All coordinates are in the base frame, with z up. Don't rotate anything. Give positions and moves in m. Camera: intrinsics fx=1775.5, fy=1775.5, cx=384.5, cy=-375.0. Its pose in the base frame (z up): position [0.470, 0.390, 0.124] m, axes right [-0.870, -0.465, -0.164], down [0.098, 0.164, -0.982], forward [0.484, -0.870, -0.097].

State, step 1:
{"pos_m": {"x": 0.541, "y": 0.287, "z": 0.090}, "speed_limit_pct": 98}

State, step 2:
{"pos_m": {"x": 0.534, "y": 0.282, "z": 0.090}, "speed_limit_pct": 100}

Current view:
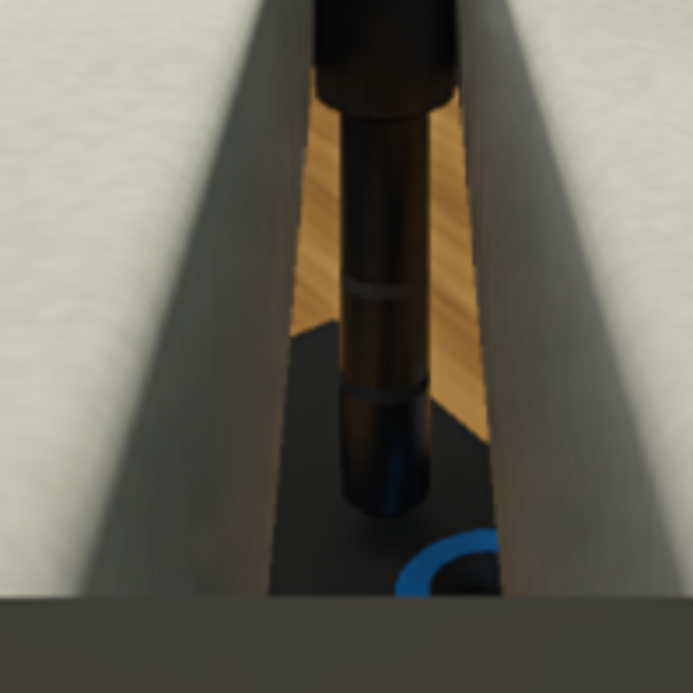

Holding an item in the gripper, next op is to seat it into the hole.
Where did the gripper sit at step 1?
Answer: {"x": 0.541, "y": 0.287, "z": 0.090}

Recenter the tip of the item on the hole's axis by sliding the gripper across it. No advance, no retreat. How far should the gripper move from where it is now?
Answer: {"x": -0.009, "y": 0.003, "z": 0.000}

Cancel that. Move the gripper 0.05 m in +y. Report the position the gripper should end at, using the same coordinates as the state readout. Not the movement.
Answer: {"x": 0.534, "y": 0.332, "z": 0.090}
